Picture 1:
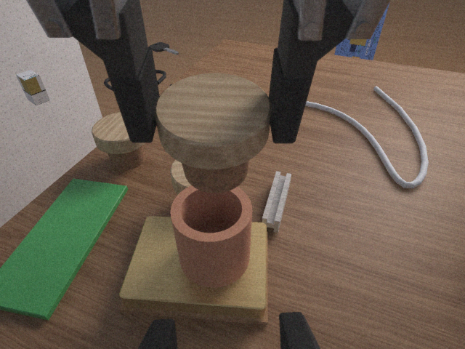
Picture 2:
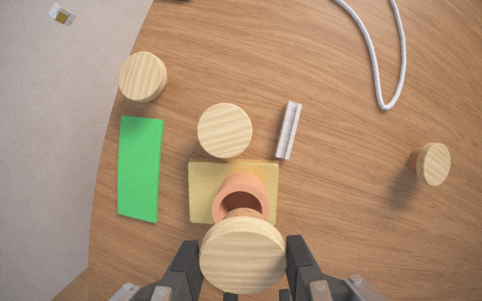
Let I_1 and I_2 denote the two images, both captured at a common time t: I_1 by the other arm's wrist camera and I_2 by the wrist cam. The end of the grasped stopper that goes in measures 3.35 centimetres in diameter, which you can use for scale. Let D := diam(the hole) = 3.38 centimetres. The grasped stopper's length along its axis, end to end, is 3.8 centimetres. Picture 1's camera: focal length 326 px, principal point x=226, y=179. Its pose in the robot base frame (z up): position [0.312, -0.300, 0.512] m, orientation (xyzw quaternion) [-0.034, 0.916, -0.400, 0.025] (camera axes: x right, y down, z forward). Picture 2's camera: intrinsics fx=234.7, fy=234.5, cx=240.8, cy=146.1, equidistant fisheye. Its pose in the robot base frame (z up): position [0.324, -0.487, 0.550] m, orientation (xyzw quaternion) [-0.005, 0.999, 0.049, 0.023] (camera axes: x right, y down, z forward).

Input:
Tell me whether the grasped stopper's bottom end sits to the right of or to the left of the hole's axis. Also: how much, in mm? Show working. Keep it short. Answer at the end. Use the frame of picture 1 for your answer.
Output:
Leading end at x=216, y=168, hole at x=211, y=208
Gap along the axis ≈ 29.6 mm
Pushed straight in, it lands at x=218, y=209
Its miss has a component of 6.6 px to the right
Scale that way ≈ 1.82 px/mm
Offset = 6.6 / 1.82 = 3.6 mm
=> 3.6 mm right
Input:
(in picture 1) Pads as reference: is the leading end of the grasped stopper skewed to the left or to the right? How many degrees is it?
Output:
1° right
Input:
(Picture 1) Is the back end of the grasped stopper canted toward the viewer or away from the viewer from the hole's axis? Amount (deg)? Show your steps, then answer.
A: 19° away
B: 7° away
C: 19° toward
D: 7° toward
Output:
If it were straight, the grasped stopper would be seen about 49° from end-on
It's seen about 42° from end-on
Its back end leans 49 - 42 = 7° toward the viewer, so its leading end points away from the viewer
=> D
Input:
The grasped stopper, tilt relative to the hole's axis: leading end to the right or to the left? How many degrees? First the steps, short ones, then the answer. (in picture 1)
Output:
Leading end at x=216, y=168
30 mm back along its center line: x=213, y=119
If it were straight, that would be at x=213, y=114
The difference has a component of 0.1 px to the right
At about 2.38 px/mm, that's 0.1 / 2.38 = 0.0 mm
Its back end leans asin(0.0 / 30) = 0° that way
=> 0°
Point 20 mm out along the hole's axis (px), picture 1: x=209, y=181
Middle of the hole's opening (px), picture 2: x=240, y=211
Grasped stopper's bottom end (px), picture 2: x=244, y=228
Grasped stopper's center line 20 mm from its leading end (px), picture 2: x=243, y=246
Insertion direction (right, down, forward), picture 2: [0.05, -0.10, 0.99]
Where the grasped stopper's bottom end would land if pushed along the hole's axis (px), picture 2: x=245, y=212
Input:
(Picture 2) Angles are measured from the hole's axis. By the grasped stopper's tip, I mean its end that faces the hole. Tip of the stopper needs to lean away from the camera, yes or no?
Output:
Yes
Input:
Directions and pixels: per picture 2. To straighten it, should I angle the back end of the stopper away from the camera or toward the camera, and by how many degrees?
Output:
Toward the camera, 7 degrees
